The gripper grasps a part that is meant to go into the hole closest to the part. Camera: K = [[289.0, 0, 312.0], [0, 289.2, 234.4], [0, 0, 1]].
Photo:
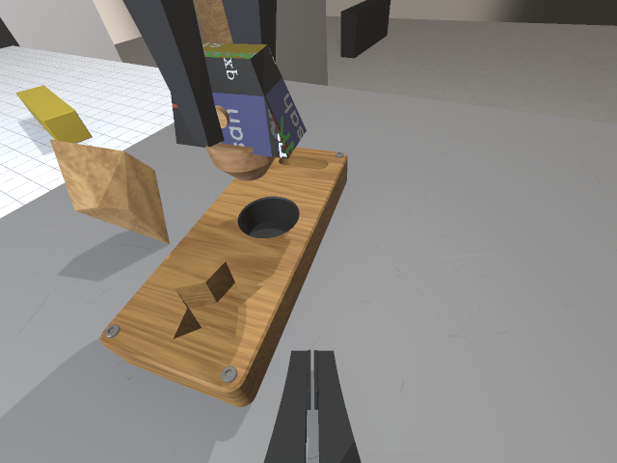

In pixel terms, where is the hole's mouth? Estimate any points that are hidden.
[268, 215]

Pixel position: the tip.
[250, 170]

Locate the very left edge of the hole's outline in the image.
[239, 222]

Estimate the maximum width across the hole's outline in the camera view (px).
59

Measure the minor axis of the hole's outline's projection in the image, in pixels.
39

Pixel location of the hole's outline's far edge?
[264, 198]

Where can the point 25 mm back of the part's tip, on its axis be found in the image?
[236, 121]

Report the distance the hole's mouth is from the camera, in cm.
16.0 cm

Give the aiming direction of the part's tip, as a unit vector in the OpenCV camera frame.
[0.07, 0.65, 0.75]

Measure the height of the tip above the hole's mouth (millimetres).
27.6

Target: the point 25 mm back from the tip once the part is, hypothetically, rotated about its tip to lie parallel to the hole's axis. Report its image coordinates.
[237, 119]

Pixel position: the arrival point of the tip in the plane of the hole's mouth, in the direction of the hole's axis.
[261, 212]

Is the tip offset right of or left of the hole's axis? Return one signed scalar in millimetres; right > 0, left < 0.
-3.3

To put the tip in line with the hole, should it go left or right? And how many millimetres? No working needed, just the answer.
3.3 mm right

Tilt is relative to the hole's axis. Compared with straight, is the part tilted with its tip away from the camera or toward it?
It's tilted with its tip away from the camera.

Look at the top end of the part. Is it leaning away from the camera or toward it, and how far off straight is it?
Toward the camera, 3 degrees

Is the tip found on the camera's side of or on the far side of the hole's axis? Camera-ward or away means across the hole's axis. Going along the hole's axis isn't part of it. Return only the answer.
far side

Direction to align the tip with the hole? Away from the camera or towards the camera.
towards

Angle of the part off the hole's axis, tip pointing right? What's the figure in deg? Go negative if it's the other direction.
+1
